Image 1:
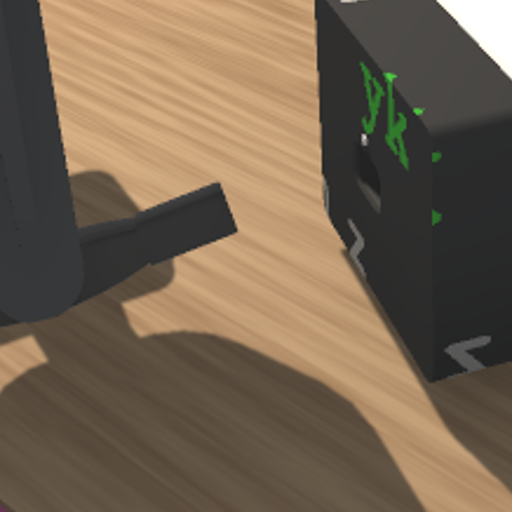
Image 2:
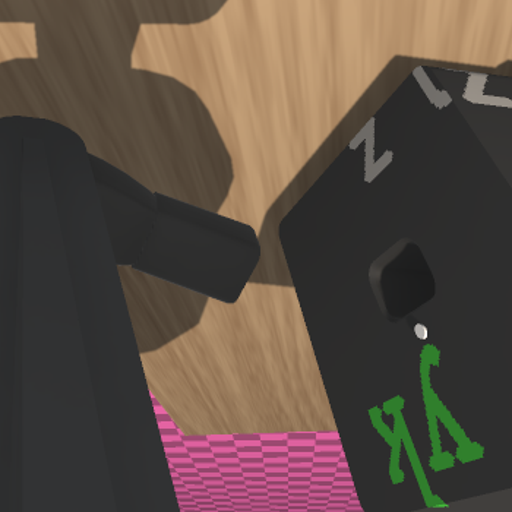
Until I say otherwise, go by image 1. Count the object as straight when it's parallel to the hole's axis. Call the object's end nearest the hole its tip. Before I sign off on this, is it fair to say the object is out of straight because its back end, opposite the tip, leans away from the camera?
Yes
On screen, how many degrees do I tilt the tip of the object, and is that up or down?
8°, down
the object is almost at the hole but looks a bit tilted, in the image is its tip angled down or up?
its tip is angled up.
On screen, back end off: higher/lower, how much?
Lower, 8°
